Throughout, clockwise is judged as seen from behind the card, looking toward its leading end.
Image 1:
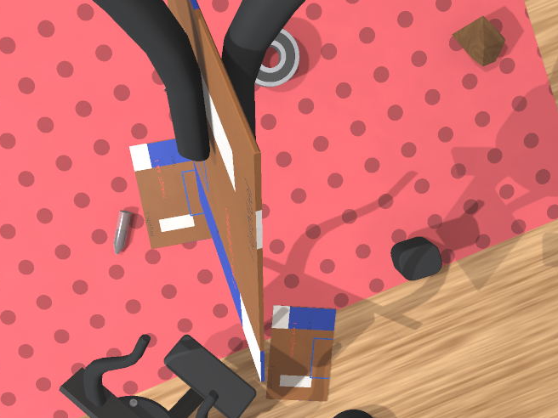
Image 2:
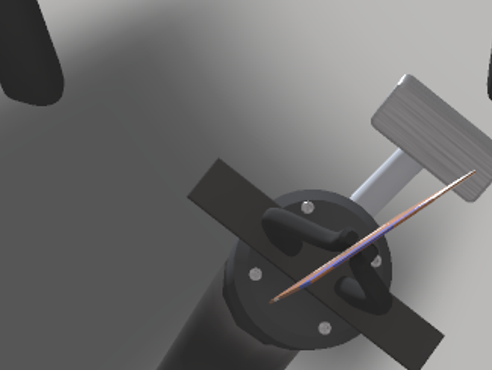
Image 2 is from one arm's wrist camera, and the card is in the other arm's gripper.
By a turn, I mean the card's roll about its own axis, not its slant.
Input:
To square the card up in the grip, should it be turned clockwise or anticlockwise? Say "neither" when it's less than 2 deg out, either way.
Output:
Clockwise

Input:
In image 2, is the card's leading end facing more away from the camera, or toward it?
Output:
Toward

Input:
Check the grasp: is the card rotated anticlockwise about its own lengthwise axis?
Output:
Yes

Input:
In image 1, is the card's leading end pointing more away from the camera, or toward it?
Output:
Away
